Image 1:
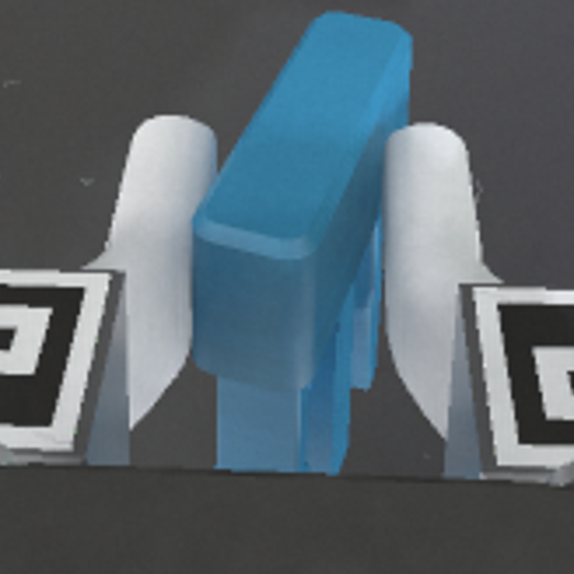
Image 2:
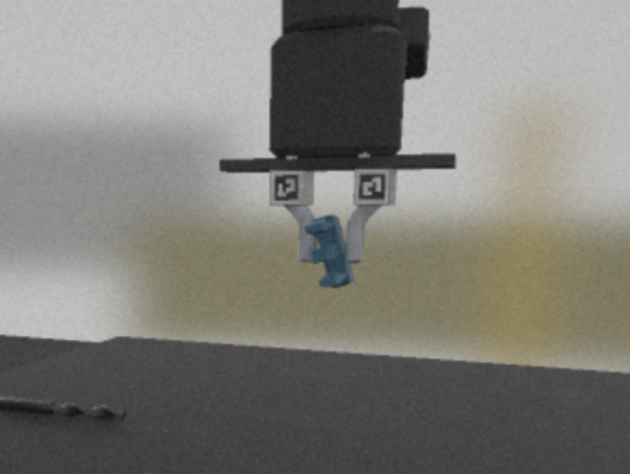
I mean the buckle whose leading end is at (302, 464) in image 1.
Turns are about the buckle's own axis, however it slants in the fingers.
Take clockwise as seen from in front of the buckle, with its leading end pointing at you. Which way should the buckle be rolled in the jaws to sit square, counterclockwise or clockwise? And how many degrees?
Clockwise, 17°
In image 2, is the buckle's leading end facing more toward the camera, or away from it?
Toward
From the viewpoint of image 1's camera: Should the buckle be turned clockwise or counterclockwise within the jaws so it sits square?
Counterclockwise
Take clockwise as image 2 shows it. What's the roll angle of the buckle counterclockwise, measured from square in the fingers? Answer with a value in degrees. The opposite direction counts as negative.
17
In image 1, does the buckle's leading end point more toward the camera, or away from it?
Away
